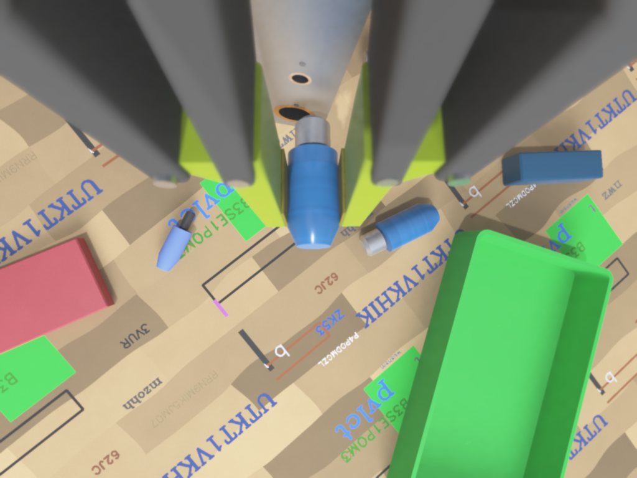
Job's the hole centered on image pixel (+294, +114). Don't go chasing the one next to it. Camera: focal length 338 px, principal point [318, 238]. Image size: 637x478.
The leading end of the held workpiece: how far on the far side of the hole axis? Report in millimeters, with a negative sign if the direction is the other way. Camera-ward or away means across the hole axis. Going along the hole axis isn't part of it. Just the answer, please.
-15
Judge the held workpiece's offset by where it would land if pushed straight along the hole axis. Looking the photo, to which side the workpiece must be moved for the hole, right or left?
Left
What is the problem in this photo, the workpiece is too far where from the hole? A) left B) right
B
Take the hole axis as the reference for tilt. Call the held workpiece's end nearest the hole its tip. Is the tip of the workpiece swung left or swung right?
It's swung left.
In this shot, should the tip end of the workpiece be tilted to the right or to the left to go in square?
It should be tilted to the right.
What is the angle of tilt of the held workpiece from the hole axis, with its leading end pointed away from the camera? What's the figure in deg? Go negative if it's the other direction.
9
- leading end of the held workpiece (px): [312, 121]
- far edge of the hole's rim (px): [294, 120]
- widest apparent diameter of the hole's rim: 33 px
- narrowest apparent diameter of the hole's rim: 13 px
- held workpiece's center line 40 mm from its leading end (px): [313, 221]
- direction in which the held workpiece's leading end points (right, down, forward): [-0.01, -0.98, 0.18]
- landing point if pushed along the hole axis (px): [315, 102]
